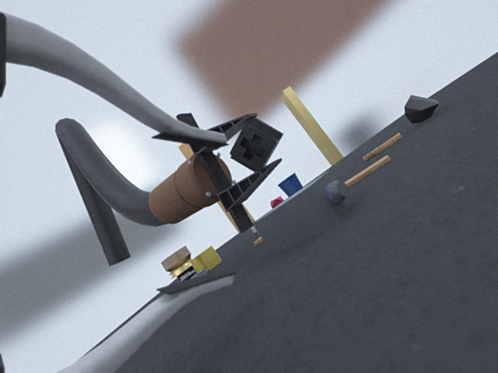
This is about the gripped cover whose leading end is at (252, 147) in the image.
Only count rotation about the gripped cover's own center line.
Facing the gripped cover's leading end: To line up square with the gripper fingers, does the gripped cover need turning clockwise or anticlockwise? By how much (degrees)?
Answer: Clockwise, 29.9°
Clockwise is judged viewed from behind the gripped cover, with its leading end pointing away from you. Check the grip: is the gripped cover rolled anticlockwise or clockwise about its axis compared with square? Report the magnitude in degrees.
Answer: Clockwise, 29.9°
